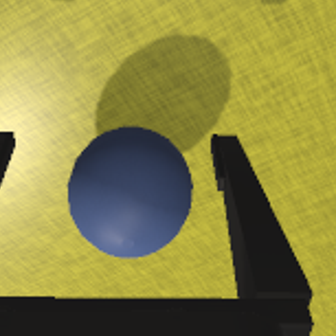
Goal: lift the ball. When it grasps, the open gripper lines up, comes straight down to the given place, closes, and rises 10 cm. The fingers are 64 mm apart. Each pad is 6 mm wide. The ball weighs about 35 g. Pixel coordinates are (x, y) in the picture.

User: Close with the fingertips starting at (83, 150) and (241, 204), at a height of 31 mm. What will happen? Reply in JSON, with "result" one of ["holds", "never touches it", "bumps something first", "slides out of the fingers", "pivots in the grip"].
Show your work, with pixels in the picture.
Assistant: Way in: clear.
The fingers overlap it by 12 mm from their tips.
They meet a corner or a slope.
That's too steep for friction to hold.
Answer: {"result": "slides out of the fingers"}
